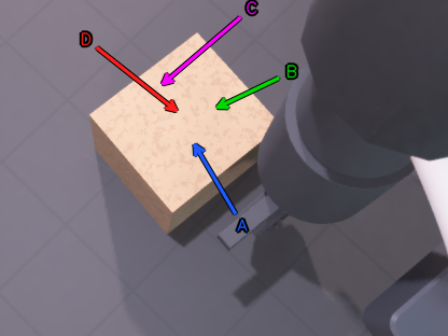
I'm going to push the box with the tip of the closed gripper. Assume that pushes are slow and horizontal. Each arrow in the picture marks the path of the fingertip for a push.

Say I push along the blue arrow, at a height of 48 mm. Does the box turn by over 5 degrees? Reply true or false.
false
